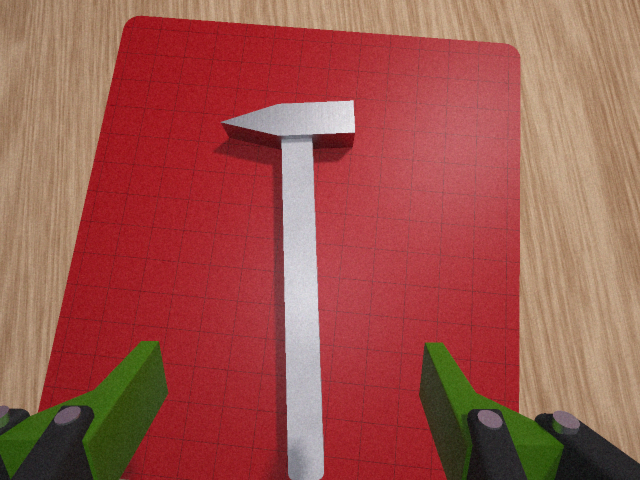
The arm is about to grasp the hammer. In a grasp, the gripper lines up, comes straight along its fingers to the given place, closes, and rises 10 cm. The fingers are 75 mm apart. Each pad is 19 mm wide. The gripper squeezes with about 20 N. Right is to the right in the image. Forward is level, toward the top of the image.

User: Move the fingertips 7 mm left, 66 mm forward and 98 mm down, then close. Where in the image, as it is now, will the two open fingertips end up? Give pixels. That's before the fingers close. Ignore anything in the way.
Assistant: [234, 222] and [361, 222]

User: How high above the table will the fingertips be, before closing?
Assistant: 9 mm

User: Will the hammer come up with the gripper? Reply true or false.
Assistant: true

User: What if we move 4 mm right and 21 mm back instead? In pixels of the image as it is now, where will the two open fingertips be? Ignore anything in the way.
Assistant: [170, 448] and [438, 451]

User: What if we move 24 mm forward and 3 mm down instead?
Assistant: [173, 284] and [415, 285]

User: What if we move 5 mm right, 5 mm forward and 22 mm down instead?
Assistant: [206, 341] and [419, 343]

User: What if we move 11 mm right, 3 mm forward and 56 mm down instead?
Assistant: [244, 340] and [413, 341]
